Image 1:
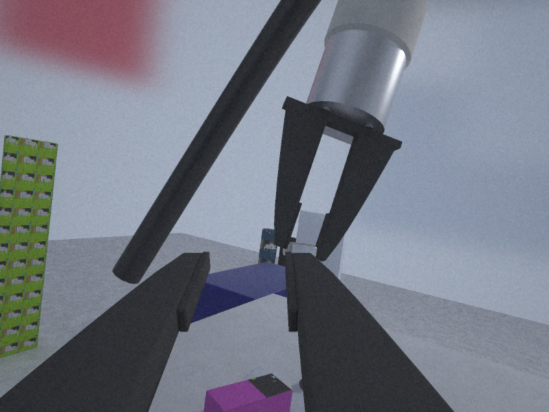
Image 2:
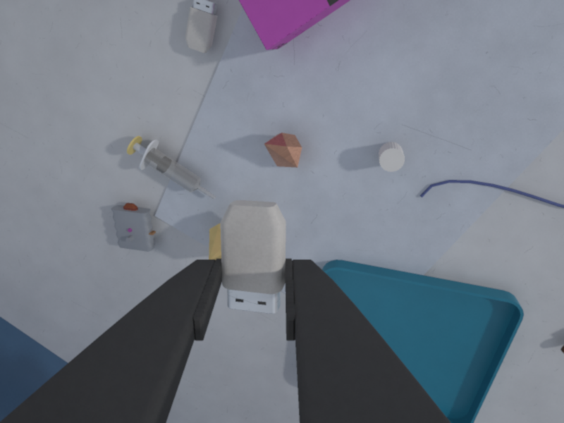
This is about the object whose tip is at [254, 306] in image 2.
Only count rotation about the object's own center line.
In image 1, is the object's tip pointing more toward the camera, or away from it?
Toward
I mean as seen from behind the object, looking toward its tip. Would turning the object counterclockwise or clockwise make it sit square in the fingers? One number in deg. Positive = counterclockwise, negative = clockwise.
12
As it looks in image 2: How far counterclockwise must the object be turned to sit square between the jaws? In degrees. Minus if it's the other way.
12
